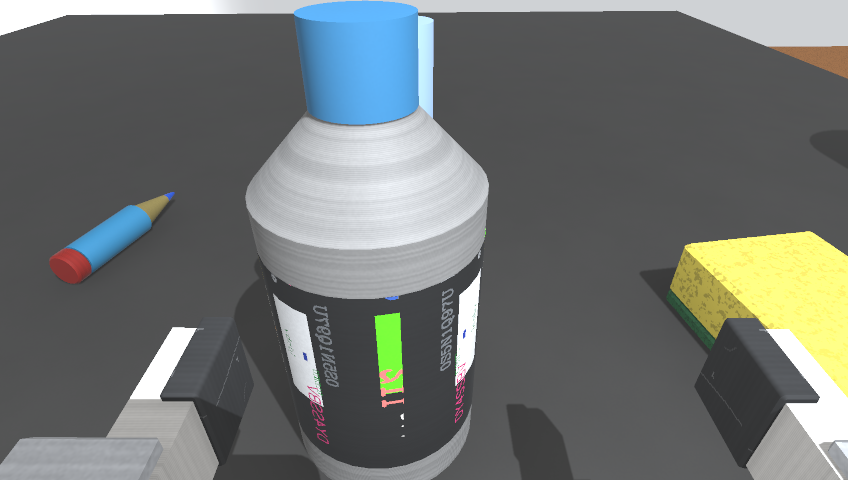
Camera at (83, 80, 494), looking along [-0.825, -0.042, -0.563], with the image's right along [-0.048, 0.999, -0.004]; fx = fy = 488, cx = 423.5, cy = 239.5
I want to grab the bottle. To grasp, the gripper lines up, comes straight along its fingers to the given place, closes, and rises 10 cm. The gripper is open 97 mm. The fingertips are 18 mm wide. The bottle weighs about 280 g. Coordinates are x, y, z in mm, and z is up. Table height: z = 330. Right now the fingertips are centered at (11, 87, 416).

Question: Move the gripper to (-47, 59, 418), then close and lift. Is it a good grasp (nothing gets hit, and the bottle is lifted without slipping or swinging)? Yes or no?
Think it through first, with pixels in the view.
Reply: Open fingertips: (222, 204) and (536, 204)
Their height above the table: 88 mm
Way in: clear.
The fingers overlap it by 42 mm from their tips.
Width at the pads: 65 mm
Once gripped, the pads press on it head-on.
Weight: about 280 g
Center of mass: (378, 296)
The pads can hold that.
Answer: Yes

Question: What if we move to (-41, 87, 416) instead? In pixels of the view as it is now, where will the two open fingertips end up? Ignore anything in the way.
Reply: (306, 220) and (631, 220)

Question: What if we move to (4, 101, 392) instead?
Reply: (331, 398) and (721, 400)
